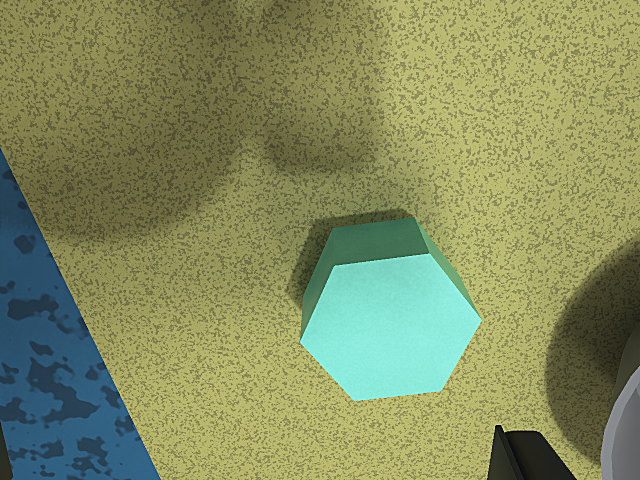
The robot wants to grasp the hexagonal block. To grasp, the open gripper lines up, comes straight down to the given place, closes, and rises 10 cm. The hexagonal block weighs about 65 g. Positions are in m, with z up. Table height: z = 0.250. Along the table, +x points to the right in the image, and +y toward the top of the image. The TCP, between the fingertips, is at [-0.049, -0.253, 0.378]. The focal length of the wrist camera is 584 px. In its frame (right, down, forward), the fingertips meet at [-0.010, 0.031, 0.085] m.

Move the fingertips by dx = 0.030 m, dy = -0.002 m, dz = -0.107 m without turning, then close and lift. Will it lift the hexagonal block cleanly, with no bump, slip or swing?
No.

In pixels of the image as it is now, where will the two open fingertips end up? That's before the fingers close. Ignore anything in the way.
[275, 214] and [496, 218]

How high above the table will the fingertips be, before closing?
0.021 m

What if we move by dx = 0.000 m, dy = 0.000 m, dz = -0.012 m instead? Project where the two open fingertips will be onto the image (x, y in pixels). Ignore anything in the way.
[45, 394] and [470, 400]

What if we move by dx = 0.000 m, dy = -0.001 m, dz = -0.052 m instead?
[122, 291] and [429, 295]

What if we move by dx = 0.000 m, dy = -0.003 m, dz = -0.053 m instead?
[125, 294] and [428, 298]
